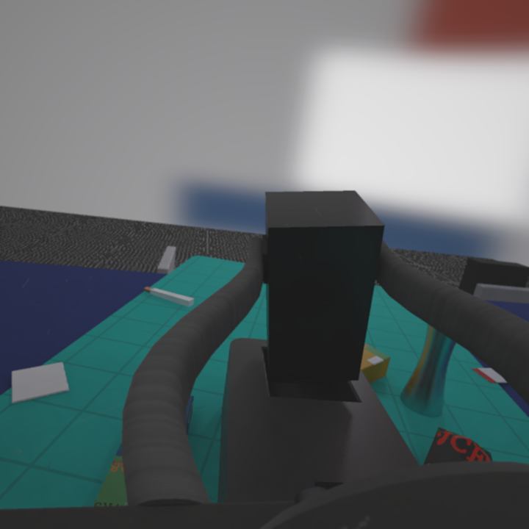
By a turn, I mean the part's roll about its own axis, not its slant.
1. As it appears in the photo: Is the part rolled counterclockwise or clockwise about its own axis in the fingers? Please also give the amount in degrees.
0°
